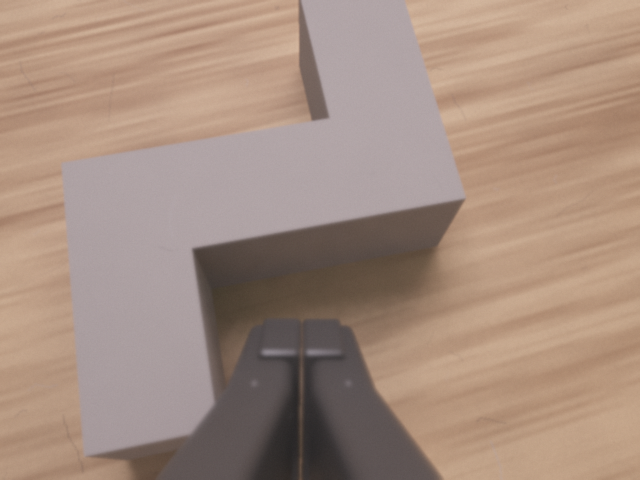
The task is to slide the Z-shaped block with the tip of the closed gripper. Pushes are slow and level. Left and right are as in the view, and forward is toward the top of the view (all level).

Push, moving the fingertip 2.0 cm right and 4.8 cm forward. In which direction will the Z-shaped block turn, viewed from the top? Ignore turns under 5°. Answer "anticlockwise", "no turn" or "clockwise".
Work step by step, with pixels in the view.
The push goes from (301, 378) to (391, 167).
In the view, it goes mostly up.
The center of mass is at (267, 208). Projected to the push's height, it's at (264, 190).
The push's line passes right of the center of mass.
Pushing up, right of the center of mass, turns it counterclockwise.
Answer: anticlockwise
